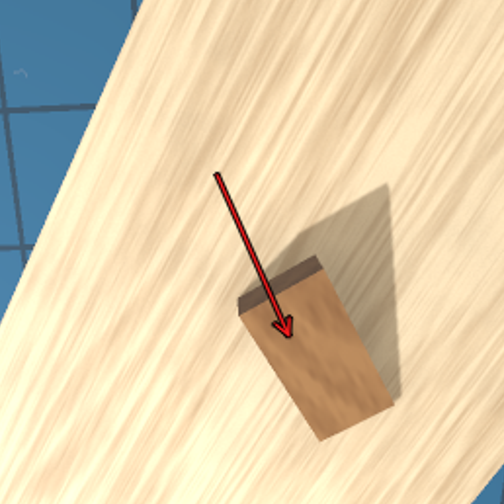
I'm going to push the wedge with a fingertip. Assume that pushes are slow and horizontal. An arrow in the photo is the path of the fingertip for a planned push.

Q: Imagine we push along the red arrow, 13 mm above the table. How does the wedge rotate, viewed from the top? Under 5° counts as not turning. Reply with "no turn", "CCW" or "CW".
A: CCW
